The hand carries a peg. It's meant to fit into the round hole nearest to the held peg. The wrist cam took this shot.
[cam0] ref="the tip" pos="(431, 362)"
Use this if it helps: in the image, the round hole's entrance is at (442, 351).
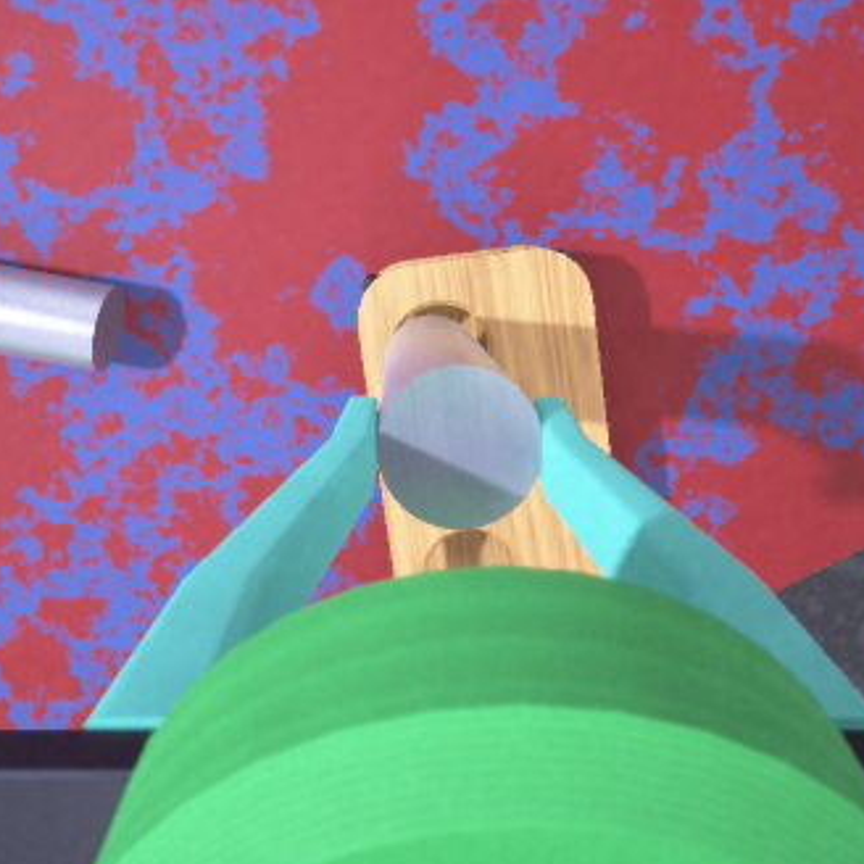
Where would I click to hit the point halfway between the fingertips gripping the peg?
(455, 426)
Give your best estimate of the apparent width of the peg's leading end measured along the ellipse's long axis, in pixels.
96
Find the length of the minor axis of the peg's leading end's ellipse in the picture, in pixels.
94
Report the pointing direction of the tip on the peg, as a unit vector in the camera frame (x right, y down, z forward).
[-0.04, -0.07, 1.00]
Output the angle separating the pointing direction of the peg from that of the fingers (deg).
13.3
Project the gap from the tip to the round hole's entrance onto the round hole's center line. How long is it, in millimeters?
Can't tell exactly when looking along the axis: probably 0 to 15 mm. A look from the side would settle it.
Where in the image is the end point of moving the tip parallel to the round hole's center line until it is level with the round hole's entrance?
(430, 357)
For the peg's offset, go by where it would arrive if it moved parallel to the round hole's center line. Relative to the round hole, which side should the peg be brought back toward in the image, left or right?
Right
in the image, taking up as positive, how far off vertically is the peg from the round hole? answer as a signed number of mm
-2 mm
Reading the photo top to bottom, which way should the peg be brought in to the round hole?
Toward the top
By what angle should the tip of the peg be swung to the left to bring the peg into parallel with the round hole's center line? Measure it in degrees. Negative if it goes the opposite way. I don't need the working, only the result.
-1.2
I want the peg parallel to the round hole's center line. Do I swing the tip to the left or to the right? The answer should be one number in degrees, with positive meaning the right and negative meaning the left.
1.2
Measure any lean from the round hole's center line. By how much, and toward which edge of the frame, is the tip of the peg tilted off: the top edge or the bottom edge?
2.7° toward the bottom edge
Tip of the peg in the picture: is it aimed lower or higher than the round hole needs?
lower
